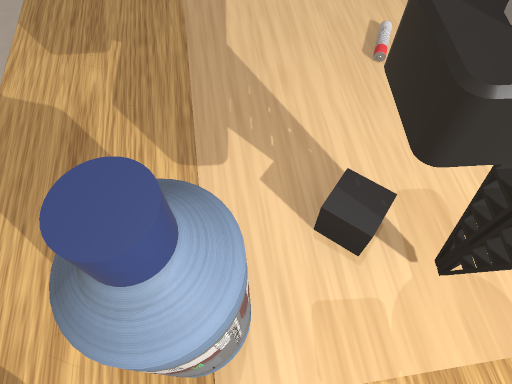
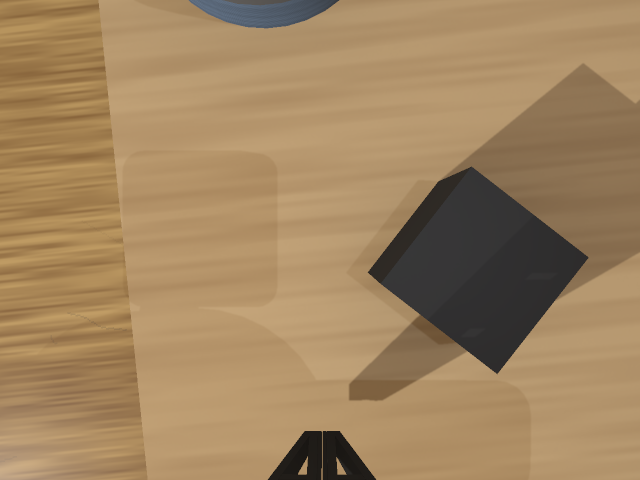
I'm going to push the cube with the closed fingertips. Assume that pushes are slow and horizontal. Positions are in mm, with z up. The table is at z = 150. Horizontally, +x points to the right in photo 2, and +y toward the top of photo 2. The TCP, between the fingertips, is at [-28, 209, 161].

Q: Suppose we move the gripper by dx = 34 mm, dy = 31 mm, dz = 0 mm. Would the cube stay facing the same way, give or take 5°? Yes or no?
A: No

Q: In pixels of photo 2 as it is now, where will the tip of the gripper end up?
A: [451, 321]
